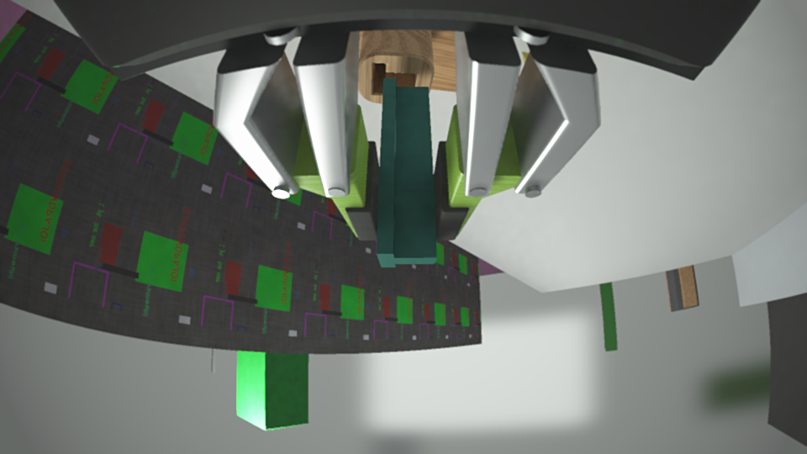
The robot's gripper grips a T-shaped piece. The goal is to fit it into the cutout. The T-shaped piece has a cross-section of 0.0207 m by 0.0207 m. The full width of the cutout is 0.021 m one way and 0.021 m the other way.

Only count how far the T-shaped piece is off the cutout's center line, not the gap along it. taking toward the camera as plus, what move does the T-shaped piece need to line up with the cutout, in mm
+2 mm
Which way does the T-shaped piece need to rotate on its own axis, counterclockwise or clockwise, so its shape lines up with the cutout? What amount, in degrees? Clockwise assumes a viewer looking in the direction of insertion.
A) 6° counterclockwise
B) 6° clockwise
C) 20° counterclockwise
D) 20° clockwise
B
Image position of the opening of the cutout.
(394, 80)
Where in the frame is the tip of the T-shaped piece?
(406, 93)
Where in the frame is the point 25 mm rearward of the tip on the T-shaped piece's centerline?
(406, 134)
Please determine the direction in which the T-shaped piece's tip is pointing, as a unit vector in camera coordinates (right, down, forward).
[-0.01, -0.94, 0.35]
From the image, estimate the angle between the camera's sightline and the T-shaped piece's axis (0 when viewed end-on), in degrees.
46
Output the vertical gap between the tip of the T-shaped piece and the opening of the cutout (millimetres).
7
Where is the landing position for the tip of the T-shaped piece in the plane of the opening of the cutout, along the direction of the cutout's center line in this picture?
(406, 83)
